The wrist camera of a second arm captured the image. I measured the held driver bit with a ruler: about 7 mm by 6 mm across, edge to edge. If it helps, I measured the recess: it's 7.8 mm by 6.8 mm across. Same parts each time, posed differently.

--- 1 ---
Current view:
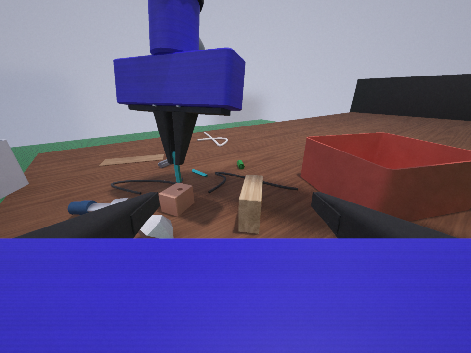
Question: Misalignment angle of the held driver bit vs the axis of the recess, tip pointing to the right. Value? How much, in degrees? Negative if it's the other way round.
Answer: 0.0

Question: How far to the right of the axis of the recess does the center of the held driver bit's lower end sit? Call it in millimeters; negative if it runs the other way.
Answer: 0.0

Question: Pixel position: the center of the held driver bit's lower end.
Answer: (178, 181)

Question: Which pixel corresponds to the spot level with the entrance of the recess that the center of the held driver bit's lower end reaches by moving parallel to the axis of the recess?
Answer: (179, 189)

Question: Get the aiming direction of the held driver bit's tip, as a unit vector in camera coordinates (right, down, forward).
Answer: [0.00, 0.91, 0.42]

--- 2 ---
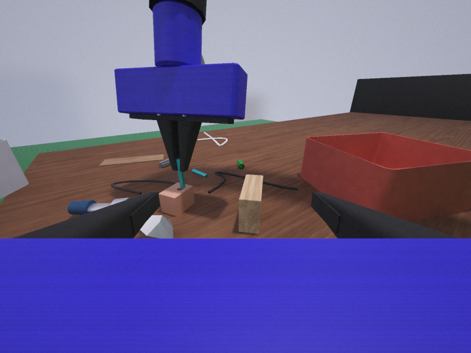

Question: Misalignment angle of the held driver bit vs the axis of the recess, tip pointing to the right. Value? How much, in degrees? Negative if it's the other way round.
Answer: 0.5

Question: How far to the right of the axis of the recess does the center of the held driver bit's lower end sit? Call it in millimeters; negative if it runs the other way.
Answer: 4.0

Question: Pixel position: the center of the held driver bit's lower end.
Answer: (182, 187)

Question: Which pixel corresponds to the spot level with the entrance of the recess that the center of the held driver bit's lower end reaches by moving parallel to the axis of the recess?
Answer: (182, 188)

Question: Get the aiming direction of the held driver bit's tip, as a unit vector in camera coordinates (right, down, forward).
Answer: [0.01, 0.90, 0.43]

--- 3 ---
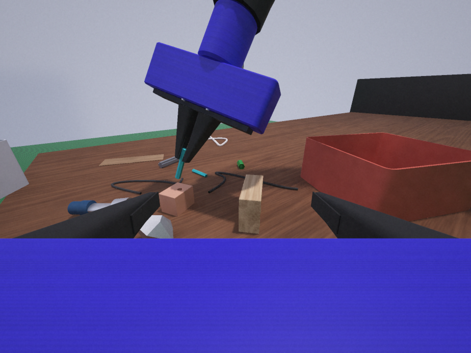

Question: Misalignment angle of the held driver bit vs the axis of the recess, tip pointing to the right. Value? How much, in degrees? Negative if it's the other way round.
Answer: -19.8

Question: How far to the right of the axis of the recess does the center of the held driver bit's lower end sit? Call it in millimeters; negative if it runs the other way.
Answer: -1.0

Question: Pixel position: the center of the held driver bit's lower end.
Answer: (177, 178)

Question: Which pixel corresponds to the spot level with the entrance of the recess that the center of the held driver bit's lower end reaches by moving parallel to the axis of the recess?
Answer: (179, 189)

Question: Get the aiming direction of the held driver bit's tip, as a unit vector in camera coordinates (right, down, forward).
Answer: [-0.34, 0.88, 0.34]

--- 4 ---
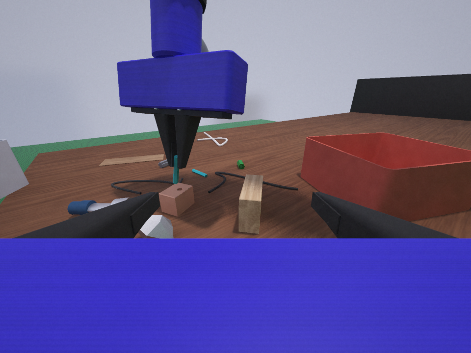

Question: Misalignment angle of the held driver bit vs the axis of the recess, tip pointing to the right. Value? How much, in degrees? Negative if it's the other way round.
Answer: -9.3

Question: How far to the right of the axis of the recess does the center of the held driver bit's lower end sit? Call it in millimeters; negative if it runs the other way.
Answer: -4.4

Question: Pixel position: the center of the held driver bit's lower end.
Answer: (175, 182)

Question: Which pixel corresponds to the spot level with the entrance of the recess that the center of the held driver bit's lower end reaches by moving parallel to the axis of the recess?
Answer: (176, 188)

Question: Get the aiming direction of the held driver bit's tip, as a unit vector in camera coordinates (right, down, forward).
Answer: [-0.22, 0.81, 0.55]

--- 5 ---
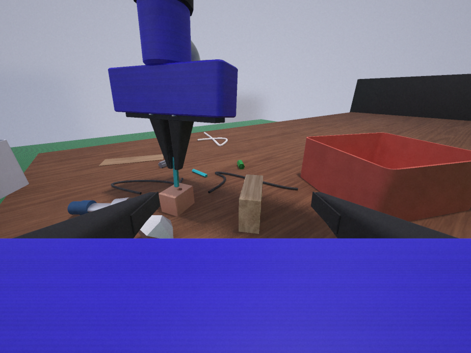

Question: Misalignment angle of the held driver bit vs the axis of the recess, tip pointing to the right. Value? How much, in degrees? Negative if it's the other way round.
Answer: -4.5

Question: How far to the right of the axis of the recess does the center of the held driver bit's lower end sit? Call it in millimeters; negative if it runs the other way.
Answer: -3.7

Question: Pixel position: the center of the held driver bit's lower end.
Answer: (176, 186)

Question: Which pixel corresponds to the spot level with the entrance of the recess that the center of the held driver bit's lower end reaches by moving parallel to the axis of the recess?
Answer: (176, 187)

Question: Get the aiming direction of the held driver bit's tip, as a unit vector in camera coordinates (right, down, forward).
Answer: [-0.04, 0.95, 0.32]

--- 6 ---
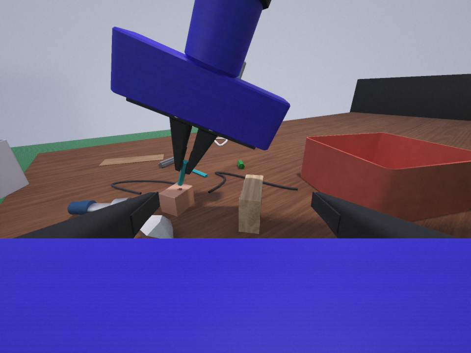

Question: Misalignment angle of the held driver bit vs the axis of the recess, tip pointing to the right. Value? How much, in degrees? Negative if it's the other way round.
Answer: -13.6

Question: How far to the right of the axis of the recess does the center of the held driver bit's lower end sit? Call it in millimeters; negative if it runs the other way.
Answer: 1.0

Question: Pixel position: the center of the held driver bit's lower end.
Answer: (180, 184)

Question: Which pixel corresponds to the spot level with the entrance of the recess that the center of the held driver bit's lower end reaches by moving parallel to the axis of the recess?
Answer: (180, 190)

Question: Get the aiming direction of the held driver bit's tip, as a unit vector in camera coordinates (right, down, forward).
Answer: [-0.35, 0.68, 0.65]
